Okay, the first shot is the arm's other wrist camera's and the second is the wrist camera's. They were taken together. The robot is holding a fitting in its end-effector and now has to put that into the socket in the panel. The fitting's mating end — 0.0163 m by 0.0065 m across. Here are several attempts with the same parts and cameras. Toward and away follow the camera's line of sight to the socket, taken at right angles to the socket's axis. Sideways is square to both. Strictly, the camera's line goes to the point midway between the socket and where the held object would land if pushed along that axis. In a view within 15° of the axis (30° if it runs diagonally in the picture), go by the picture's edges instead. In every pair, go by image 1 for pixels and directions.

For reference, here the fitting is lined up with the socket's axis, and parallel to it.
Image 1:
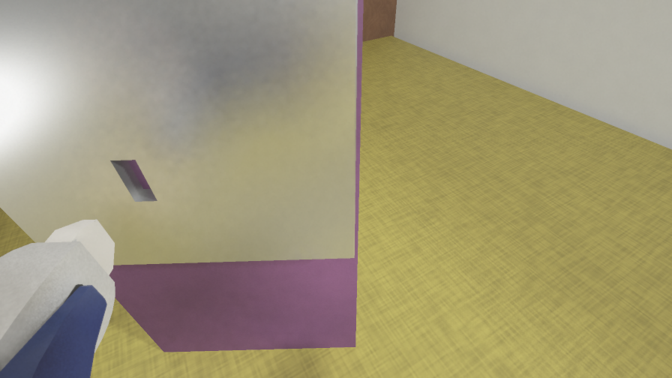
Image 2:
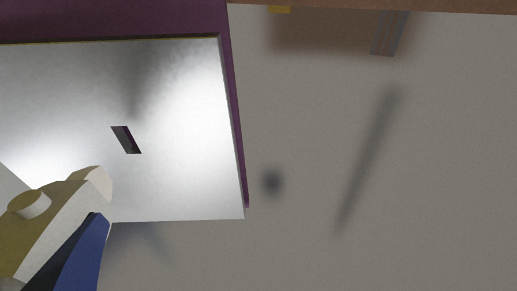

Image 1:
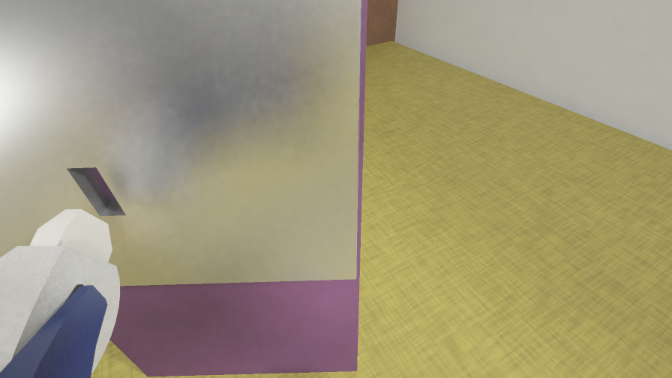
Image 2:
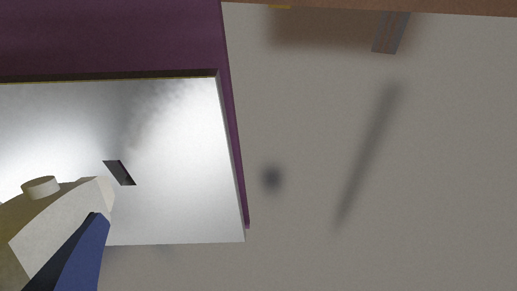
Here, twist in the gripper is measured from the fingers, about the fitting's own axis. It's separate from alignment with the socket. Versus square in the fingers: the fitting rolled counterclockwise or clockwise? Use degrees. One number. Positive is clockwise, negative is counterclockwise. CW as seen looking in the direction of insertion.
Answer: -2.2

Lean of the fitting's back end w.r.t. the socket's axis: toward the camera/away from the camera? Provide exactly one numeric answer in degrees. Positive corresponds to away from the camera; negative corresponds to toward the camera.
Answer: 16.2

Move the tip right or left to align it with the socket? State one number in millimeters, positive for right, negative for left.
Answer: -1.8

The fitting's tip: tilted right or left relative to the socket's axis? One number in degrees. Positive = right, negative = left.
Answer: -14.9
